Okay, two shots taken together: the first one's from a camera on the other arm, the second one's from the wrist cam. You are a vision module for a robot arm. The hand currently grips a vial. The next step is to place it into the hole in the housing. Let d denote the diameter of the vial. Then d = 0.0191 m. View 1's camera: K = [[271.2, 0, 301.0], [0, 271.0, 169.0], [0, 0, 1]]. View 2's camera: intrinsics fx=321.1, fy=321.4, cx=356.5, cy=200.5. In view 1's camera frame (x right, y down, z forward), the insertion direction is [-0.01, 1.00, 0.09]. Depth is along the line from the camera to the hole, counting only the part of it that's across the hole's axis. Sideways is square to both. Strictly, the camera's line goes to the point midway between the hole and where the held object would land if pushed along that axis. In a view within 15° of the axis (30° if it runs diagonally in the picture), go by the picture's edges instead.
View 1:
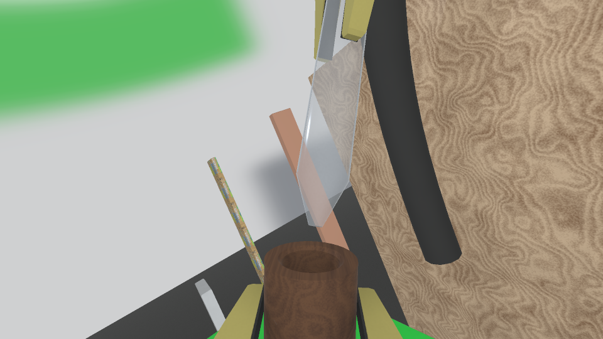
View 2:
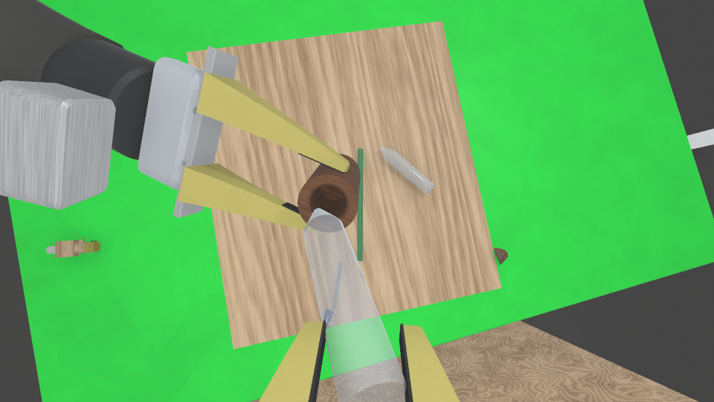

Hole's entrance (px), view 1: (310, 257)

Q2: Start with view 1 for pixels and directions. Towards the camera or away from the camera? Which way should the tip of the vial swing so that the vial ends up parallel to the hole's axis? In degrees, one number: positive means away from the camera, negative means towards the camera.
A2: 21

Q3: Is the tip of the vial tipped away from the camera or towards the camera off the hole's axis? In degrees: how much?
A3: 21° towards
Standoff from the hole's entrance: 12.6 mm
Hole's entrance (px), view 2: (327, 204)
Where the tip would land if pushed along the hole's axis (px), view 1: (314, 261)

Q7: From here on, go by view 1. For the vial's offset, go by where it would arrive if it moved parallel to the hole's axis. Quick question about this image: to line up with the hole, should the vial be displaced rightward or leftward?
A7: It should be displaced leftward.

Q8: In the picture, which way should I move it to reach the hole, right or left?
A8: left
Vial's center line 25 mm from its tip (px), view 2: (327, 242)
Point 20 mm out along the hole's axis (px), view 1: (311, 202)
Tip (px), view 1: (315, 226)

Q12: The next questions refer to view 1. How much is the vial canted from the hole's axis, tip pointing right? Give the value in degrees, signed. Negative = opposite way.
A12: -7

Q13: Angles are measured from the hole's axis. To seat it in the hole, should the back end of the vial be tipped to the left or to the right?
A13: left
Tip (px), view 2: (318, 212)
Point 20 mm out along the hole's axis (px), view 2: (322, 216)
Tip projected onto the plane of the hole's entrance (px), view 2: (321, 204)

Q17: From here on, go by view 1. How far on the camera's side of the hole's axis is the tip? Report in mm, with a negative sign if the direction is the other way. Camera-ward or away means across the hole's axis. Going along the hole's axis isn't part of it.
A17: 3.2

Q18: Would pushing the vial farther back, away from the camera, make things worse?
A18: No
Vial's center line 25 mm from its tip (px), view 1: (325, 157)
